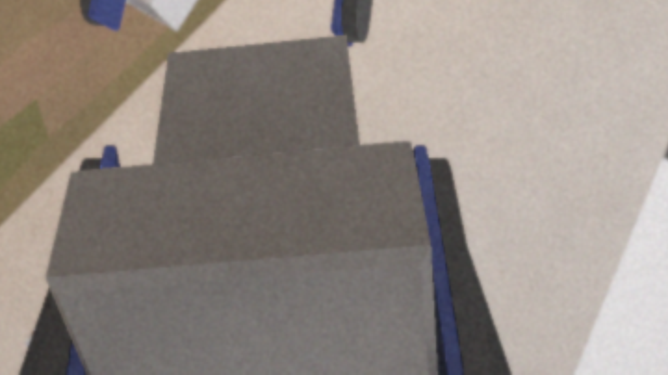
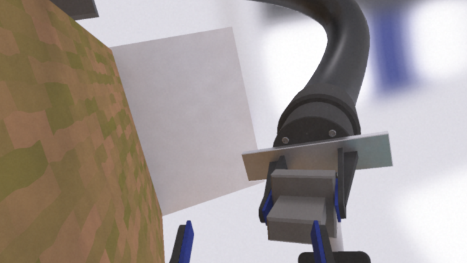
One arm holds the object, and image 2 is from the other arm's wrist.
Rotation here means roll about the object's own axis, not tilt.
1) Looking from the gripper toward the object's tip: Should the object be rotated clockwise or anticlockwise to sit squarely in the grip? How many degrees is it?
8° clockwise
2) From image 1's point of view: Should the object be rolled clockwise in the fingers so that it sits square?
Yes
